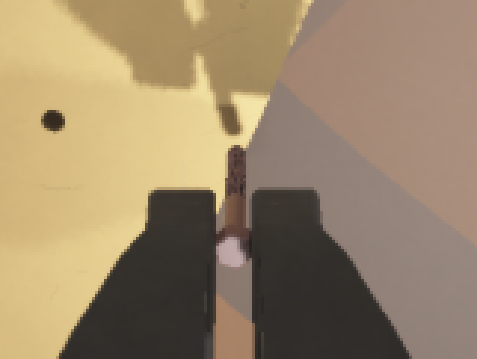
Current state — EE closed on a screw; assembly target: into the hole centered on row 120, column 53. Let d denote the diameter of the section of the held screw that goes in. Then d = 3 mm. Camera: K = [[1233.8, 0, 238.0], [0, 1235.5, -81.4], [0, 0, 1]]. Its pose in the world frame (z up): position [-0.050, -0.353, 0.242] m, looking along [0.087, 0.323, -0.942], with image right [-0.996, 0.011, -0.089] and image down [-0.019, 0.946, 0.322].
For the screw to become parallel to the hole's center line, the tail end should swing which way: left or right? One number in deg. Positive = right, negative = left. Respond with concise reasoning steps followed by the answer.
Leading end at [236, 153]
20 mm back along its center line: [234, 225]
If it were straight, that would be at [223, 227]
The difference has a component of 9.7 px right
At about 7.33 px/mm, that's 9.7 / 7.33 = 1.3 mm
Its tail end leans asin(1.3 / 20) = 4° that way, so its leading end points left
So: -4
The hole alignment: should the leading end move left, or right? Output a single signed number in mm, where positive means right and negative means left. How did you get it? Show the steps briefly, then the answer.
Leading end at [236, 153], hole at [53, 120]
Gap along the axis ≈ 3.8 mm
Pushed straight in, it lands at [238, 141]
Its miss has a component of 182.4 px right
Scale that way ≈ 6.44 px/mm
Offset = 182.4 / 6.44 = 28.3 mm
So: -28.3
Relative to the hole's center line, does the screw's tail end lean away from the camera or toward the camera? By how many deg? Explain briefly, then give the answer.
Leading end at [236, 153]
20 mm back along its center line: [234, 225]
If it were straight, that would be at [223, 227]
The difference has a component of 5.3 px toward the camera
At about 6.34 px/mm, that's 5.3 / 6.34 = 0.8 mm
Its tail end leans asin(0.8 / 20) = 2° that way, so its leading end points away from the camera
So: Toward, 2 degrees
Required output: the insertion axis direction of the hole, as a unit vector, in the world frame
[0.00, 0.00, -1.00]
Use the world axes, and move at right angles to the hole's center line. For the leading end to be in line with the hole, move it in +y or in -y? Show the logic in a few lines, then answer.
Move right ≈ -28.3 mm, along [-0.95, 0.31, 0.00]
Move away from the camera ≈ 6.6 mm, along [0.31, 0.95, 0.00]
y: -28.3 × 0.31 + 6.6 × 0.95 = -2.5 mm
So: -y
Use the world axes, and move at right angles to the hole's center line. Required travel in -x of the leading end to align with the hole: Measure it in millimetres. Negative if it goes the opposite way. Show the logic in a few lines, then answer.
Move right ≈ -28.3 mm, along [-0.95, 0.31, 0.00]
Move away from the camera ≈ 6.6 mm, along [0.31, 0.95, 0.00]
x: -28.3 × -0.95 + 6.6 × 0.31 = 28.9 mm
So: -28.9
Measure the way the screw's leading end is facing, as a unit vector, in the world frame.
[0.08, 0.02, -1.00]
